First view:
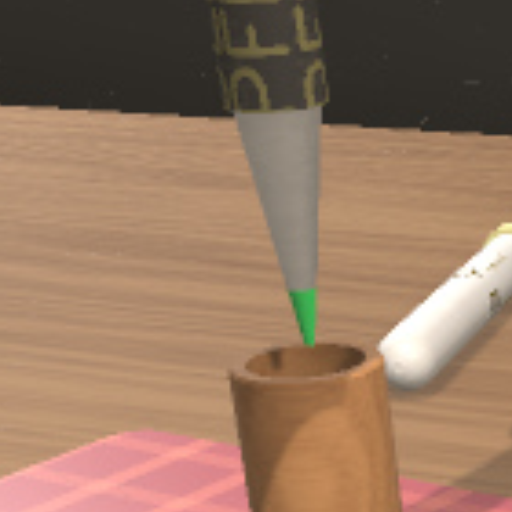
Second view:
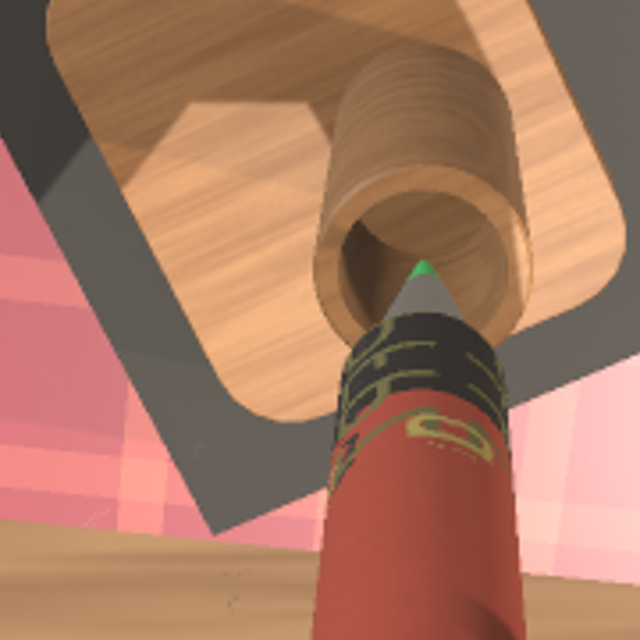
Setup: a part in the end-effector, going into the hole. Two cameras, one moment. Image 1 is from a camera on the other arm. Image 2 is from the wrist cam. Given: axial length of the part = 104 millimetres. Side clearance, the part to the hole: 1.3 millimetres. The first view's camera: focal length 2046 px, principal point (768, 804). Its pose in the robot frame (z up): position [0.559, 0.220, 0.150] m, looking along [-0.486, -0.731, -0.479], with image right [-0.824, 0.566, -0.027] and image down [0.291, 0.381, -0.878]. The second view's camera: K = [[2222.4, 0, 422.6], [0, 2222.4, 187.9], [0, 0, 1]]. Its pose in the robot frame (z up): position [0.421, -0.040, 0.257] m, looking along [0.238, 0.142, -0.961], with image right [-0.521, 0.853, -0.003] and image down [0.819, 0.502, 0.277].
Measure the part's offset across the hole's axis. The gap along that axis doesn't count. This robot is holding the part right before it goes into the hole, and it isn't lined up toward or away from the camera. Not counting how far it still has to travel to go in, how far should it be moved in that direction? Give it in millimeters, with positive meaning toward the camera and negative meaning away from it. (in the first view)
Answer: +0.7 mm
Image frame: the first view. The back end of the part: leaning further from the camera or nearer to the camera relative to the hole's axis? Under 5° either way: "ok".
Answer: ok
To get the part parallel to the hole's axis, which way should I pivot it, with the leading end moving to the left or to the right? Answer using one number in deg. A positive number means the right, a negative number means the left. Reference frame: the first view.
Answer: -0.1
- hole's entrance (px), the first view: (306, 360)
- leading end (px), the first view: (309, 345)
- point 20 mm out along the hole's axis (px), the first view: (282, 189)
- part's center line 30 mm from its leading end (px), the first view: (273, 81)
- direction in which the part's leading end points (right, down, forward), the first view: [0.03, 0.88, 0.48]
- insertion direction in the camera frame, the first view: [0.03, 0.88, 0.48]
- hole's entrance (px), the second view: (423, 272)
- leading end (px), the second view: (424, 267)
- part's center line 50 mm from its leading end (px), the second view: (420, 524)
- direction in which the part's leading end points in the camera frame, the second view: [0.01, -0.28, 0.96]
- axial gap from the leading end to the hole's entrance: 0.0017 m
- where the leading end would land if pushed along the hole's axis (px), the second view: (424, 261)
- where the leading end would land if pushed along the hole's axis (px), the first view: (311, 358)
